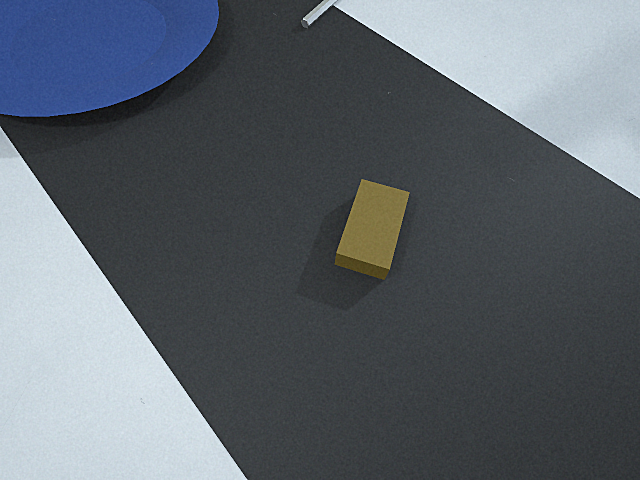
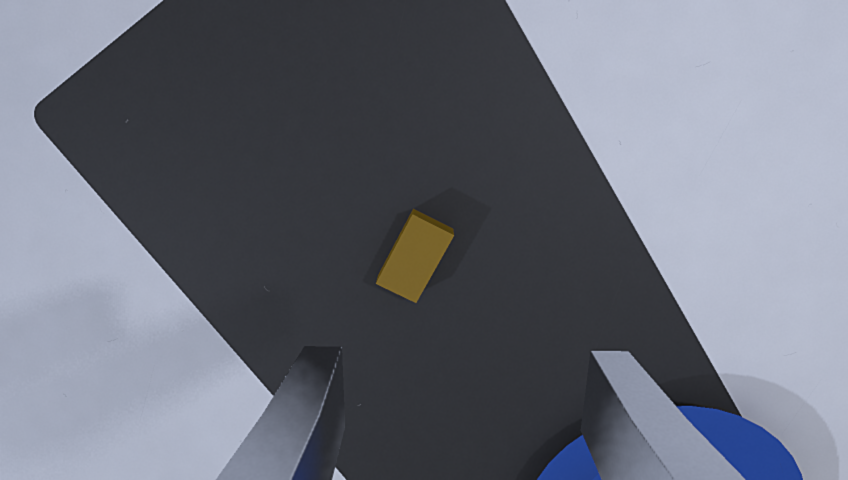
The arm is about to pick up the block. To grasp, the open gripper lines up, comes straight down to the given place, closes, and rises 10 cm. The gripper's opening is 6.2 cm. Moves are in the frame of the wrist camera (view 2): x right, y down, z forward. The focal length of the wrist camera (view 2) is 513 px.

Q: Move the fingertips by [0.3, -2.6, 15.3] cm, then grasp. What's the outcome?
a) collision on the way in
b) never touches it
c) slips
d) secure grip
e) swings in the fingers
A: a

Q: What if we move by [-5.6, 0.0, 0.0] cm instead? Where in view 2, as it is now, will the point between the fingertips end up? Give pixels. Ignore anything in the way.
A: [245, 390]

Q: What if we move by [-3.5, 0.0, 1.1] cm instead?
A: [335, 378]

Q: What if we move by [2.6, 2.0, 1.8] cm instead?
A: [548, 439]
